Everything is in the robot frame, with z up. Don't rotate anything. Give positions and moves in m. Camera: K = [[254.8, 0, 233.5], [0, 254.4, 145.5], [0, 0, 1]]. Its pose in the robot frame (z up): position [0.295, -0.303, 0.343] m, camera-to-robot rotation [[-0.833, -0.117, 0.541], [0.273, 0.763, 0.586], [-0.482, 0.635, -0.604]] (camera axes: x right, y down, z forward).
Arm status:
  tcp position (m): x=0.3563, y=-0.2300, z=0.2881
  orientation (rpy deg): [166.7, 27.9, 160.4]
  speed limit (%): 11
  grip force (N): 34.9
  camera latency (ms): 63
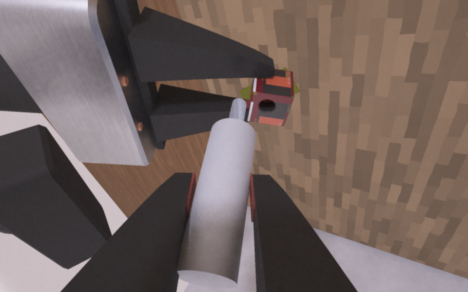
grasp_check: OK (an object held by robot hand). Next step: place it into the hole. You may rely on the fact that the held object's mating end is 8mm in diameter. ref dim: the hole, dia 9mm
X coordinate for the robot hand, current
0.3563 m

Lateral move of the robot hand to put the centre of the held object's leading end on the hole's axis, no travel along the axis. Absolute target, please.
x=0.3445, y=-0.2212, z=0.2819
